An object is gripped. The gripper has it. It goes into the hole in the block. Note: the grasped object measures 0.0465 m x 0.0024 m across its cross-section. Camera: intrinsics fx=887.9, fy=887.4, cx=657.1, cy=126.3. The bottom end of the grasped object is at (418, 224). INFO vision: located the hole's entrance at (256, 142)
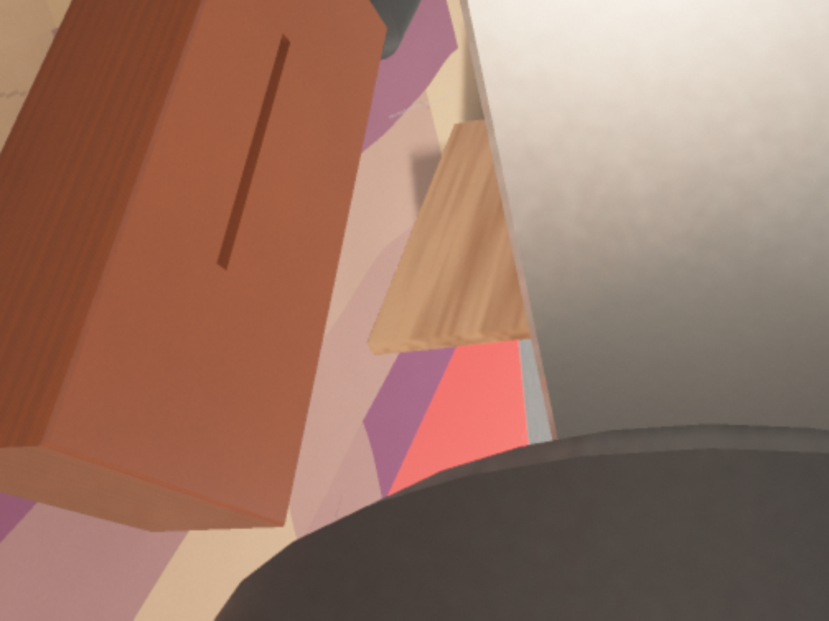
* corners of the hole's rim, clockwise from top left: (282, 32), (290, 42), (226, 270), (216, 263)
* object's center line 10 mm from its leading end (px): (481, 215)
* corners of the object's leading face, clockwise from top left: (453, 123), (458, 134), (372, 355), (365, 343)
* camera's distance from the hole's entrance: 16.9 cm
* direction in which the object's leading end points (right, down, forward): [-0.97, 0.14, 0.18]
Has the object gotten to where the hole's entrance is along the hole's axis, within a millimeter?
no
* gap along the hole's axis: 35.4 mm
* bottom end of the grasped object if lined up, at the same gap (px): (452, 123)
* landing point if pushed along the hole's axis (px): (199, 242)
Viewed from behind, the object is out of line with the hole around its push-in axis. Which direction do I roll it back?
Counterclockwise
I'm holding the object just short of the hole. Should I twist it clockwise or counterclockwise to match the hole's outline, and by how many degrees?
Counterclockwise, 20 degrees.
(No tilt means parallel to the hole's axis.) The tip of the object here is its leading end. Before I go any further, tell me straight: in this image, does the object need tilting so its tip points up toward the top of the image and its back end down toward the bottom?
Yes
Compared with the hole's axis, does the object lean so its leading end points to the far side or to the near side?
far side
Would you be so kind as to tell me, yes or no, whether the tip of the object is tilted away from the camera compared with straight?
Yes
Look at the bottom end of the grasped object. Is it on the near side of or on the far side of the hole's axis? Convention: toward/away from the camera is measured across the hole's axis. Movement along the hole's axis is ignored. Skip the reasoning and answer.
near side
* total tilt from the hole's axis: 5°
